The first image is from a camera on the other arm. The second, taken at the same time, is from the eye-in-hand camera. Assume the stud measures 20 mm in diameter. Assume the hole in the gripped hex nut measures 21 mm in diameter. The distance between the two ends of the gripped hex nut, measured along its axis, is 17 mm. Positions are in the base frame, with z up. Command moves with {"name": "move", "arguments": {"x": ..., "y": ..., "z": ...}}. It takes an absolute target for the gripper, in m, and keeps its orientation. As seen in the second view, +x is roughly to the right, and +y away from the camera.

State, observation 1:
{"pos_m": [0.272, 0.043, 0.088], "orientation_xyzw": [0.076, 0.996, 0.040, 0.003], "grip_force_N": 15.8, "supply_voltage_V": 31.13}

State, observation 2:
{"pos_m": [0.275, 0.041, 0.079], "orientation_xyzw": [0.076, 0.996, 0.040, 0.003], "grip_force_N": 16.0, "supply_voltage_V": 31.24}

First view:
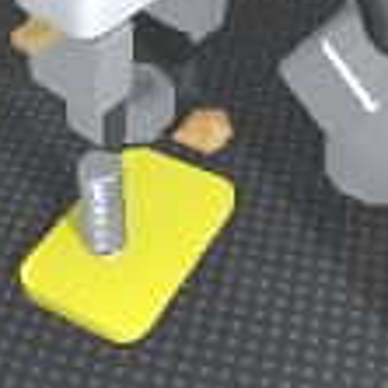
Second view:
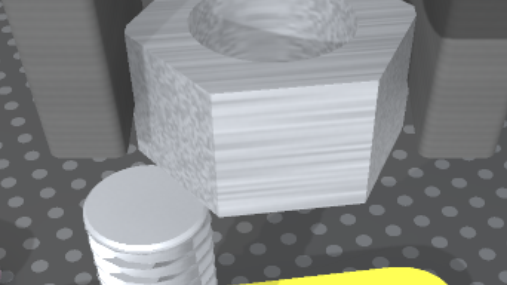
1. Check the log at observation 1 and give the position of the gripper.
[0.272, 0.043, 0.088]
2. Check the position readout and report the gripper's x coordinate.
0.275 m
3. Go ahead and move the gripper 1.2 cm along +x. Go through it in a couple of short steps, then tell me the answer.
Now at [0.275, 0.041, 0.079]
Move by [0.012, 0.000, 0.000]
x: 0.275 + 0.012 = 0.287
y: 0.041 + 0.000 = 0.041
z: 0.079 + 0.000 = 0.079
=> {"name": "move", "arguments": {"x": 0.287, "y": 0.041, "z": 0.079}}
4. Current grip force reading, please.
16.0 N
